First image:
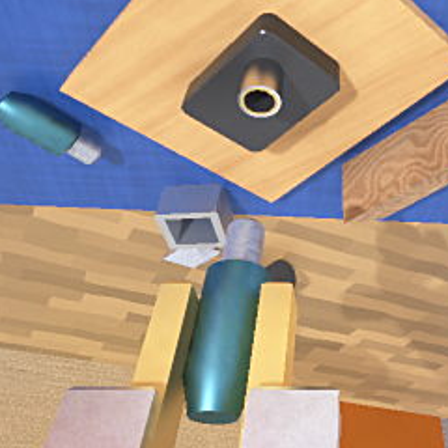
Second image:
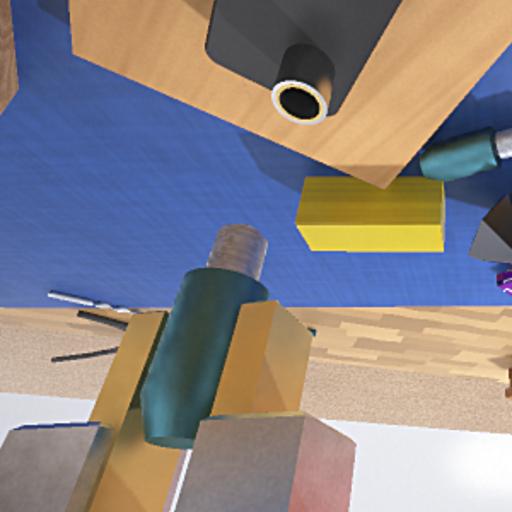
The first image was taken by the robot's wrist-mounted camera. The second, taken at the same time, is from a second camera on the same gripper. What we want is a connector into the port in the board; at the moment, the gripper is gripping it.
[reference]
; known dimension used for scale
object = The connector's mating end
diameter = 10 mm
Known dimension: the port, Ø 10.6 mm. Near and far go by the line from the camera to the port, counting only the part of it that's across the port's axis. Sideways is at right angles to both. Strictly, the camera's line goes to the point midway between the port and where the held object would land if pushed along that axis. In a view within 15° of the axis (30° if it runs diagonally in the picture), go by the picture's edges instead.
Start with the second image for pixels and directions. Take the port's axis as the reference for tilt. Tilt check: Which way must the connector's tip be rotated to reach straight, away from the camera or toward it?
The tip must be rotated 3° toward the camera.
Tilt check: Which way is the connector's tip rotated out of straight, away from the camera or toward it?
The tip is rotated 3° away from the camera.
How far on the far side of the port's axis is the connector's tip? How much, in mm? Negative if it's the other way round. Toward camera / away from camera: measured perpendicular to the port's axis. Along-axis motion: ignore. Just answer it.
-2
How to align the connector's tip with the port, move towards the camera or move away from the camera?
away
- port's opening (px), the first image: [259, 101]
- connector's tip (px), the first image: [247, 224]
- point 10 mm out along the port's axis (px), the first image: [255, 122]
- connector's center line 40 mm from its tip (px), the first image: [217, 395]
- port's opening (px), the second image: [299, 104]
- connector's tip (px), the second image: [244, 233]
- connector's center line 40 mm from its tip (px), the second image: [188, 419]
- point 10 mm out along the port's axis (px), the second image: [292, 130]
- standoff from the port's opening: 45 mm
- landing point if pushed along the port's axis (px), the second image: [286, 91]
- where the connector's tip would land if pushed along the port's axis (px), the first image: [265, 110]
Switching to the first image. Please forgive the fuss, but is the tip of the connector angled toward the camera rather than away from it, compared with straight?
Yes
